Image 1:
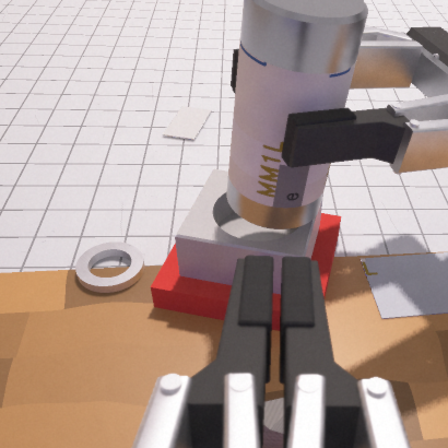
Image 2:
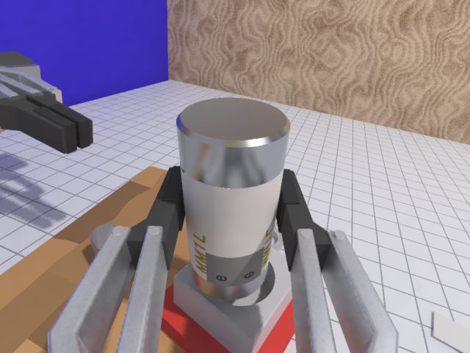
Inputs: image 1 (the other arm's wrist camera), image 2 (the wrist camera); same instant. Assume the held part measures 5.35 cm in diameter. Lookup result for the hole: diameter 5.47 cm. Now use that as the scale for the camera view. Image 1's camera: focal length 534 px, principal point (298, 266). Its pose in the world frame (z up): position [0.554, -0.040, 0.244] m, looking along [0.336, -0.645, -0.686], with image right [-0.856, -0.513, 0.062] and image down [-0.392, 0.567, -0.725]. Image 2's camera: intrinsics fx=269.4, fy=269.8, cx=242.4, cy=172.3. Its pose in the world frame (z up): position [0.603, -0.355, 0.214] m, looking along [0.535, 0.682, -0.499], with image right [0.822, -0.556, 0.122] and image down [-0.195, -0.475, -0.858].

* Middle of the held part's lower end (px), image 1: (273, 200)
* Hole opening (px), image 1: (259, 210)
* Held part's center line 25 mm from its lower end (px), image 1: (279, 164)
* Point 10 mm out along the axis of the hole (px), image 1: (259, 197)
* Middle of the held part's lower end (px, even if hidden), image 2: (229, 265)
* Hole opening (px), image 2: (239, 272)
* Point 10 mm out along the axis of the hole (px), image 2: (240, 262)
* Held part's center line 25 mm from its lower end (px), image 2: (230, 241)
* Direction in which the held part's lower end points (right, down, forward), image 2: [-0.05, 0.82, 0.57]
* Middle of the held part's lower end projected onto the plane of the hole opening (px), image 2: (227, 277)
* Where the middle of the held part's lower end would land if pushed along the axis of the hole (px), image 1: (272, 217)
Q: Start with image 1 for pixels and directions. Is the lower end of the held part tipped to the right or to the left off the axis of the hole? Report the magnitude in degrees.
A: 6 deg left
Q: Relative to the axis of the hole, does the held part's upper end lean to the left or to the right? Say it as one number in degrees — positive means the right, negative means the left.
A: 6
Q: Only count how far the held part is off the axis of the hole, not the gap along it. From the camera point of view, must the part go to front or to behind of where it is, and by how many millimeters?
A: To behind, 5.5 mm
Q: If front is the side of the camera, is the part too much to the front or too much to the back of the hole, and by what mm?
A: Too much to the front, 5.5 mm.
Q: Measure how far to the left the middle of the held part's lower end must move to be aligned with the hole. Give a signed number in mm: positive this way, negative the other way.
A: 8.1
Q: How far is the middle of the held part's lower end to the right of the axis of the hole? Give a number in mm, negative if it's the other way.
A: 8.1
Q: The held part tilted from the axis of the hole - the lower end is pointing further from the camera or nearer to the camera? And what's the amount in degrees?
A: 2 deg further
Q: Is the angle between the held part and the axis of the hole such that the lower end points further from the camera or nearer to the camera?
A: Further
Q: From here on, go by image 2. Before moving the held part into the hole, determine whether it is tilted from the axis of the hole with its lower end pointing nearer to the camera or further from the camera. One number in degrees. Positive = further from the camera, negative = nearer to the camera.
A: 5
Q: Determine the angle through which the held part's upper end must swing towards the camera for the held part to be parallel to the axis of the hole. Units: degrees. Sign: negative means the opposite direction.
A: -5
